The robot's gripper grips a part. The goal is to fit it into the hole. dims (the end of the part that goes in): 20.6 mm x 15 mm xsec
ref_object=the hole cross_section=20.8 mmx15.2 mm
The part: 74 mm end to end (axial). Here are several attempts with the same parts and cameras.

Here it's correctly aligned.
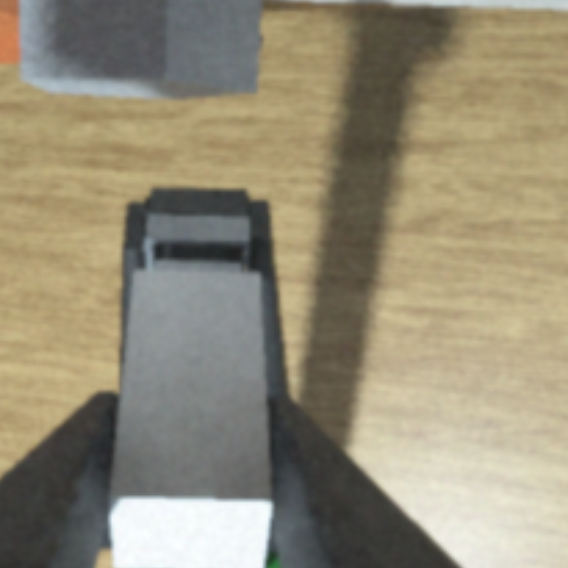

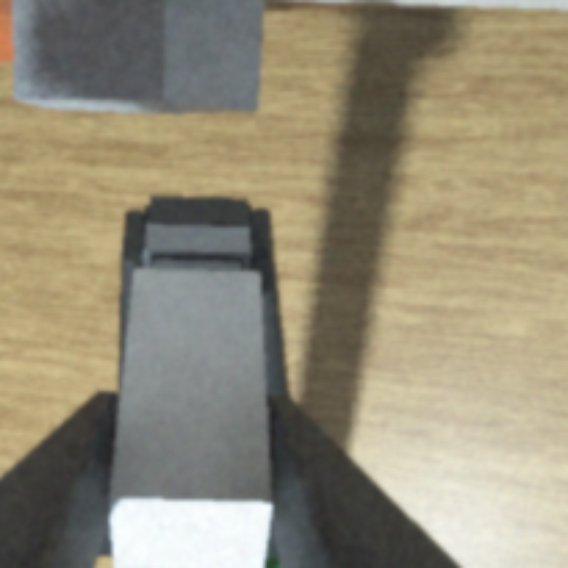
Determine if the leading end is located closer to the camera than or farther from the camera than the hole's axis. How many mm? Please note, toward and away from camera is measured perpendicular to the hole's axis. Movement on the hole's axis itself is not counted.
0.0 mm

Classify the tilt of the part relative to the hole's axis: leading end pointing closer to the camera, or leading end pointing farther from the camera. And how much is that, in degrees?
0°

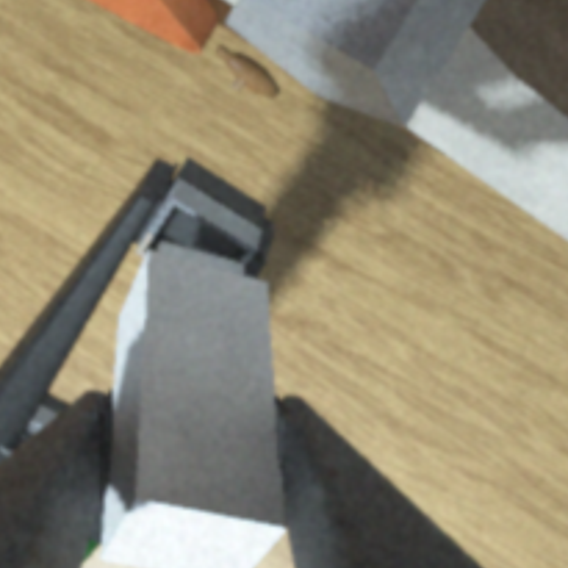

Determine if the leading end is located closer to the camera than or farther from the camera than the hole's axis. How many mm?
closer, 2.8 mm

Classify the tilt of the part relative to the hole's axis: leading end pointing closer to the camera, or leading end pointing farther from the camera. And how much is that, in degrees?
closer, 7°

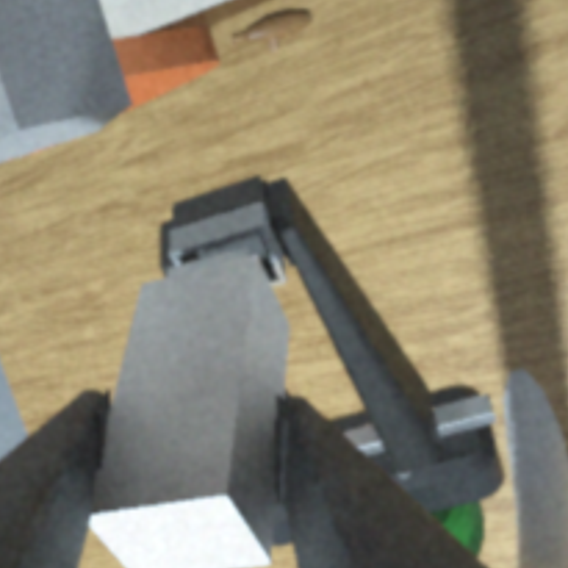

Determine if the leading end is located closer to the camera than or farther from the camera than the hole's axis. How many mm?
closer, 6.2 mm

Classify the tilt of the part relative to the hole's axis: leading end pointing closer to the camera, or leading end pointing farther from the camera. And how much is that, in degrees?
closer, 3°

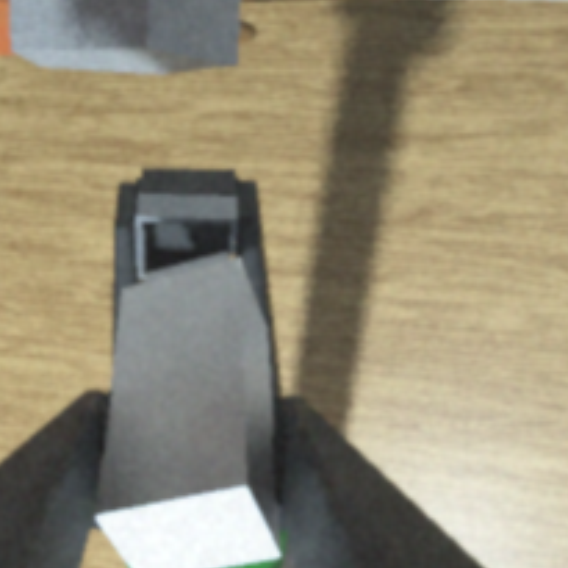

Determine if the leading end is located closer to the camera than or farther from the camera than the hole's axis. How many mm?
0.0 mm

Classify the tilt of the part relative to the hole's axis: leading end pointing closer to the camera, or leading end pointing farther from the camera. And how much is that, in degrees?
0°

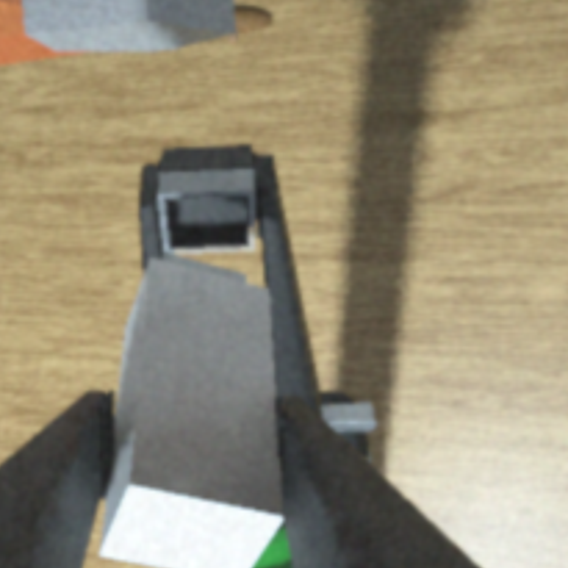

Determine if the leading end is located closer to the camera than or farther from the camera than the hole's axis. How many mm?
closer, 1.4 mm

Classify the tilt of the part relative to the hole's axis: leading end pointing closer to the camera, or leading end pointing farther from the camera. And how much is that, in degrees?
0°

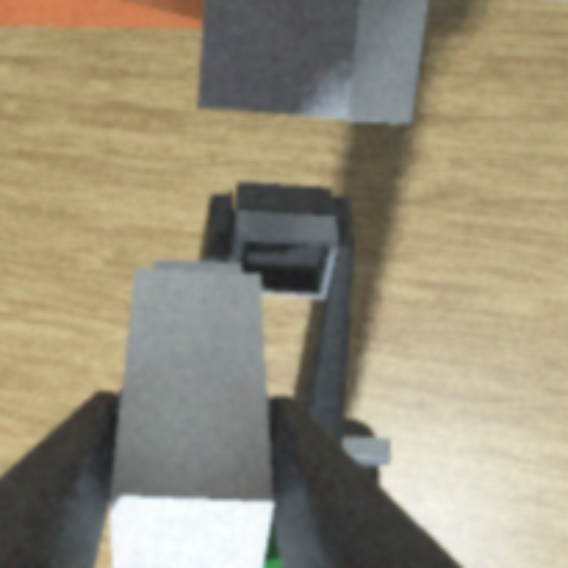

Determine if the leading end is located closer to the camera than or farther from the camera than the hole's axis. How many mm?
closer, 4.6 mm

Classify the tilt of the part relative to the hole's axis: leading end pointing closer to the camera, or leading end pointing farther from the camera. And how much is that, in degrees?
farther, 3°

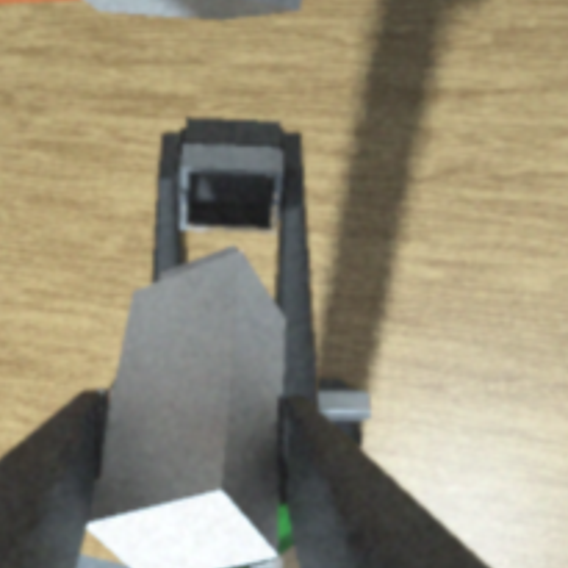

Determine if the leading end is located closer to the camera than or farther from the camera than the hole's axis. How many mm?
farther, 5.8 mm

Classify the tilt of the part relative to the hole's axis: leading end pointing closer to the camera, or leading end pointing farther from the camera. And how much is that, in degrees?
0°
